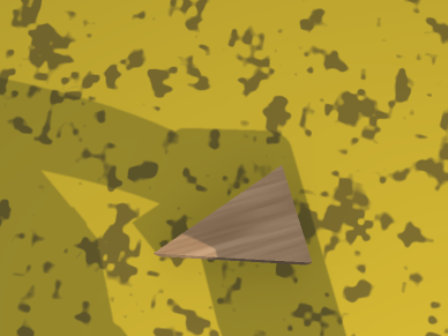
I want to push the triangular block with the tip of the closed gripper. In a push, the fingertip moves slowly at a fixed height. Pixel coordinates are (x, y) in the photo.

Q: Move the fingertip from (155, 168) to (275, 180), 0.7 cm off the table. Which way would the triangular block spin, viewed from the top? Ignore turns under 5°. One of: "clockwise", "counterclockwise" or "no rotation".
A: clockwise
